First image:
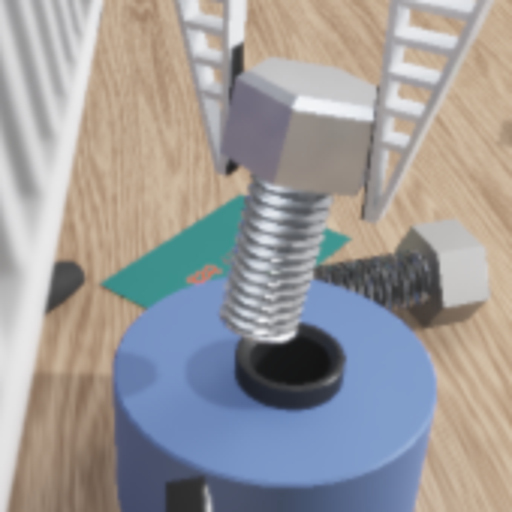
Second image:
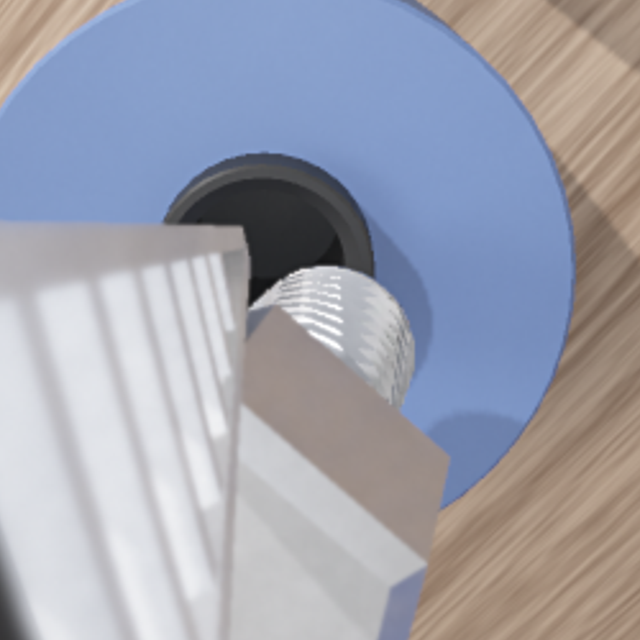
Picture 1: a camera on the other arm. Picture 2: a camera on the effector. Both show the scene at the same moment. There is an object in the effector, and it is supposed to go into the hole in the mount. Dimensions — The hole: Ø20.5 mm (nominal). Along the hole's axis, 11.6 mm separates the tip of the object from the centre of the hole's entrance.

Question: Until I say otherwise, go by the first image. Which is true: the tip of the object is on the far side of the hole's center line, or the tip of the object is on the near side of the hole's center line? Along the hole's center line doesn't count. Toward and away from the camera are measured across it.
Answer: Near side
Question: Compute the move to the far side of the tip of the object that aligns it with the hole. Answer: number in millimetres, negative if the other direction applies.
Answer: +4
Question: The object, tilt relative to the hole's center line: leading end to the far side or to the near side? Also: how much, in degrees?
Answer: 8° to the near side
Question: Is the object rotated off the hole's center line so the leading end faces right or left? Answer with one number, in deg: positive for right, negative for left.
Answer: -9
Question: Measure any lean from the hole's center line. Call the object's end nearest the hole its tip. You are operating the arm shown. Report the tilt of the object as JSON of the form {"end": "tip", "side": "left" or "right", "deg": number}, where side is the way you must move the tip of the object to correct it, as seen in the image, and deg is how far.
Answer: {"end": "tip", "side": "right", "deg": 9}
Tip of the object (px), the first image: [257, 322]
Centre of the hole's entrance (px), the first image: [290, 353]
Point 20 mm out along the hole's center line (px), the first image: [296, 287]
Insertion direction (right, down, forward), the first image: [-0.04, 0.83, 0.55]
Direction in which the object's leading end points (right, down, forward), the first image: [-0.21, 0.88, 0.44]
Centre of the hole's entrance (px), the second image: [262, 274]
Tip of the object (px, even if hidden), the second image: [331, 345]
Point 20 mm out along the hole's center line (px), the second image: [255, 334]
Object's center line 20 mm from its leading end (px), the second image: [295, 409]
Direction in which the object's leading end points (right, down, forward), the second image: [0.14, -0.39, 0.91]
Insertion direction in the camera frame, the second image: [-0.06, -0.44, 0.89]
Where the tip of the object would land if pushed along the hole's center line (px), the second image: [329, 310]
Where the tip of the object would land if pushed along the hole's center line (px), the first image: [254, 359]
